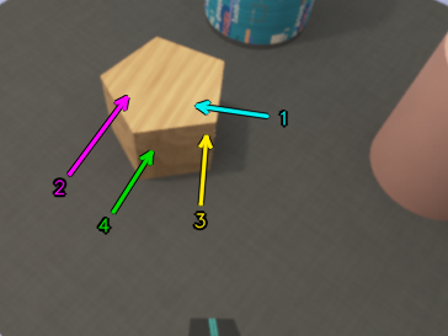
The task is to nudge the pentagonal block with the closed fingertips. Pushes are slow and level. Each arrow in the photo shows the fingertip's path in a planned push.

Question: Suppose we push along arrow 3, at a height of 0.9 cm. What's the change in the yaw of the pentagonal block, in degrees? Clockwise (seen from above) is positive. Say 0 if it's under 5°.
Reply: -26
